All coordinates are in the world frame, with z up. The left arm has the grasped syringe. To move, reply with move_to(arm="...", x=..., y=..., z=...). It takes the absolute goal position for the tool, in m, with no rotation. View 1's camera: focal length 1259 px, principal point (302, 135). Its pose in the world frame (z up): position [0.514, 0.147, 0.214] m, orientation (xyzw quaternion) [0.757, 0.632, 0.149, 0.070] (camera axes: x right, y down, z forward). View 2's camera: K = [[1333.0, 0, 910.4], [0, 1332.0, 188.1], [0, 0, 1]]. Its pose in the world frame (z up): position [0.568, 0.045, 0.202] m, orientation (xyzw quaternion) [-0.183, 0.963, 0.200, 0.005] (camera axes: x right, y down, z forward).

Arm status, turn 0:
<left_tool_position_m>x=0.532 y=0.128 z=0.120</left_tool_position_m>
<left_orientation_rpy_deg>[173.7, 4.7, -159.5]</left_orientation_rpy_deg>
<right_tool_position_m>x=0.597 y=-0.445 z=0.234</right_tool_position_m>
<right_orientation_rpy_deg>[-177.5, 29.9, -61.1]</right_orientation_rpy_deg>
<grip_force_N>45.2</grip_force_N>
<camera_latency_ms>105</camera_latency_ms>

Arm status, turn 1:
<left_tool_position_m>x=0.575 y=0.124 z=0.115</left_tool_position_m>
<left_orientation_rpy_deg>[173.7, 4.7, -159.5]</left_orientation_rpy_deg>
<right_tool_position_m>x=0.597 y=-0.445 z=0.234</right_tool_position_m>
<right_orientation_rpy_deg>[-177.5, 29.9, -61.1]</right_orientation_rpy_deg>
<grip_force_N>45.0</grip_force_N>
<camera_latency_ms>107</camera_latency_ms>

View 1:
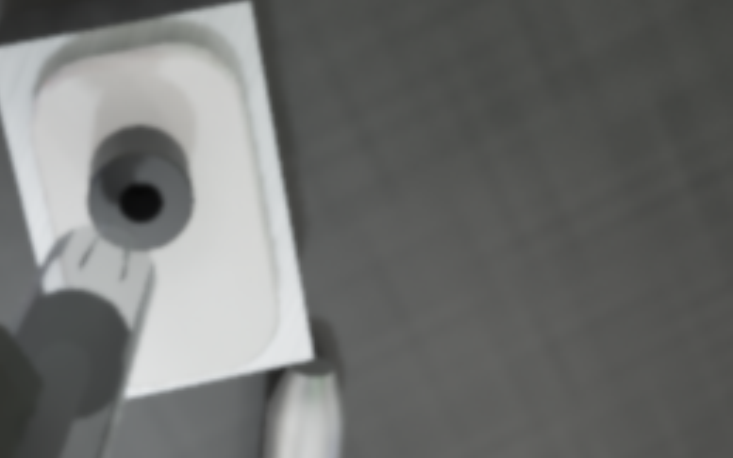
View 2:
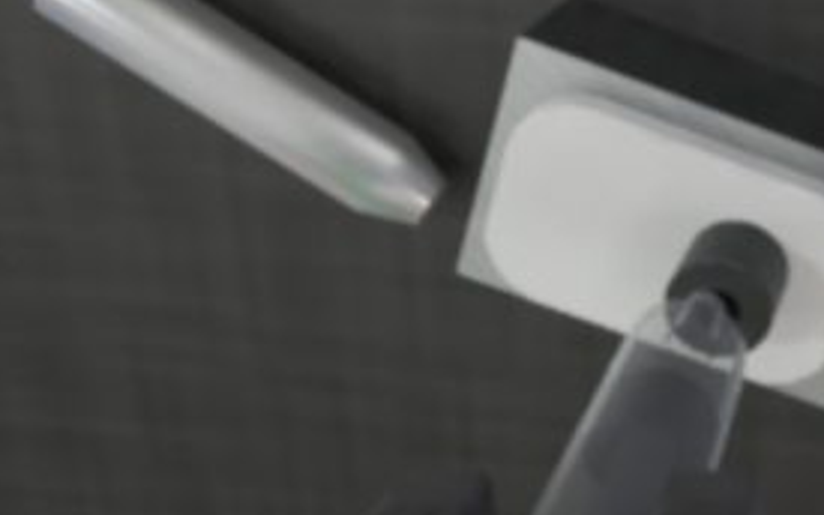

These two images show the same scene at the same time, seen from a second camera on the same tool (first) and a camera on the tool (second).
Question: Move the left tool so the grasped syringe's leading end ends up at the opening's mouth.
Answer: move_to(arm="left", x=0.574, y=0.128, z=0.108)

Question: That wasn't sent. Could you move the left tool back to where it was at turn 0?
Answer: move_to(arm="left", x=0.532, y=0.128, z=0.120)

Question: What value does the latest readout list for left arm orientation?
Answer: [173.7, 4.7, -159.5]
